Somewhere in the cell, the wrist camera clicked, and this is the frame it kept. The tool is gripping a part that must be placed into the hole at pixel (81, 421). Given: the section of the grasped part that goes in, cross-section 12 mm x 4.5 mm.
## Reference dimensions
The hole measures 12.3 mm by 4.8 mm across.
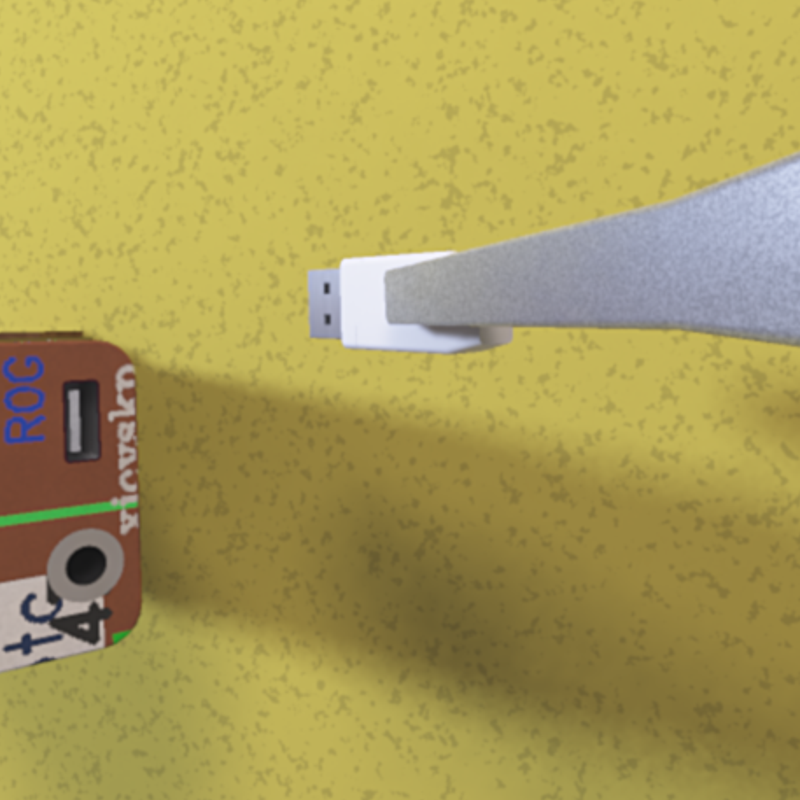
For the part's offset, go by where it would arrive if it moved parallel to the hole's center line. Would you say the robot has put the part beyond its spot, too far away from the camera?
Yes

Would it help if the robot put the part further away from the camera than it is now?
No

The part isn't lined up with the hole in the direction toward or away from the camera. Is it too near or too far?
Too far

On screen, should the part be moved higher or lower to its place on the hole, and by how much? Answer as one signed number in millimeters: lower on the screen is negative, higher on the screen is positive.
-21.2 mm

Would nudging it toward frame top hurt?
Yes

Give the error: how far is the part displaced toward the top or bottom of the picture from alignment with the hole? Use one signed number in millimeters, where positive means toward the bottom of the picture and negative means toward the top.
-21.2 mm

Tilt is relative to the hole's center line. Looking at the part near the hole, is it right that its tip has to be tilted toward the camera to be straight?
No
